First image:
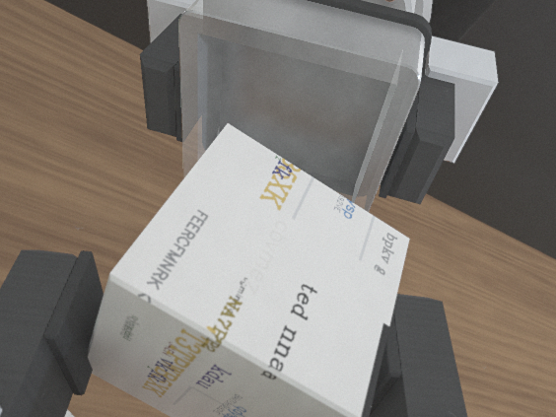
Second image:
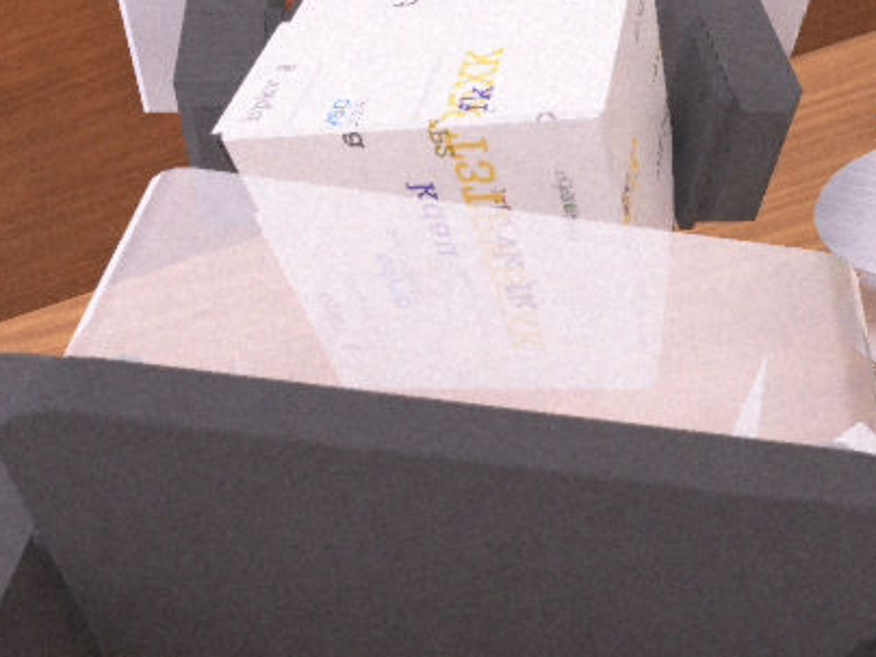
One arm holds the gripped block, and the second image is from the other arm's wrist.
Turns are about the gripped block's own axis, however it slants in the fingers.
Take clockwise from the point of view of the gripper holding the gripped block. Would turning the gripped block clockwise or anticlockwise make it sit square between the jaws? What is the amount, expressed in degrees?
Anticlockwise, 18°
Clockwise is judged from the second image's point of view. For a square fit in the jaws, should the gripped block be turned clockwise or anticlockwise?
Clockwise
